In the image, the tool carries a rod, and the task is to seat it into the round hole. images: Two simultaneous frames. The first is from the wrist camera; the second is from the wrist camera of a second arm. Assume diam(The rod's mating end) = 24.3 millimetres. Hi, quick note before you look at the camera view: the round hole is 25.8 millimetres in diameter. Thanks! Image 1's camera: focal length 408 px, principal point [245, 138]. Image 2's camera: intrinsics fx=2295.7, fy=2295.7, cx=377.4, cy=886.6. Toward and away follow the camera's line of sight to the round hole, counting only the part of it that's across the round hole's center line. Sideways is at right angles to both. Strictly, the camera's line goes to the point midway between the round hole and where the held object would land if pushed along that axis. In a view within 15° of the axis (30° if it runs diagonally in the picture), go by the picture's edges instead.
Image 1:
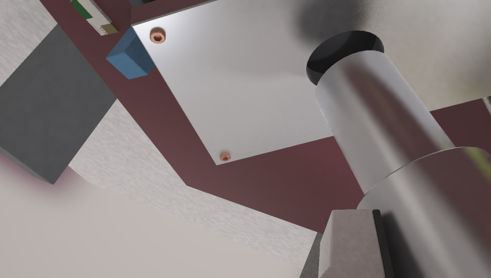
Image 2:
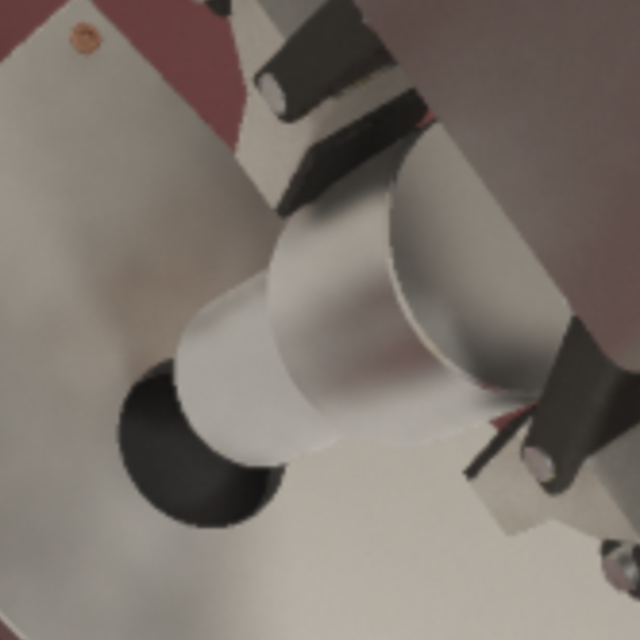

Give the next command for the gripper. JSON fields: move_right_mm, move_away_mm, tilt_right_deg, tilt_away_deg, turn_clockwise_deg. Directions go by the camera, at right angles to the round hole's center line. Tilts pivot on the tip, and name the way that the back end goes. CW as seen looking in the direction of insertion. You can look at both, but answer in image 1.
{"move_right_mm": 0.0, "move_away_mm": 5.6, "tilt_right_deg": -8, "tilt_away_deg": -1, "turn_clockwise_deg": 0}
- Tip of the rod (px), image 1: [353, 83]
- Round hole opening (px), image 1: [344, 62]
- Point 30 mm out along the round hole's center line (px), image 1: [373, 134]
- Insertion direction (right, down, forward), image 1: [-0.13, -0.80, 0.59]
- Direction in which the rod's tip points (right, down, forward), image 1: [-0.26, -0.75, 0.61]
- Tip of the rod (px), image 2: [255, 380]
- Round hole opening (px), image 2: [203, 441]
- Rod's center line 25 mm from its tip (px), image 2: [337, 338]
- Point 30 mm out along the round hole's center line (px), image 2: [273, 376]
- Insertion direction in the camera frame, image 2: [-0.38, 0.11, 0.92]
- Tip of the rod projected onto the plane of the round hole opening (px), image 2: [222, 411]
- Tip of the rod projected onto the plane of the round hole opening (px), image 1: [340, 51]

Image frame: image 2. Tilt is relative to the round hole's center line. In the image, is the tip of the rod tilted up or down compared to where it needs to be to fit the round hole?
up

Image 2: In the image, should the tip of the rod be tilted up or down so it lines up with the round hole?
down
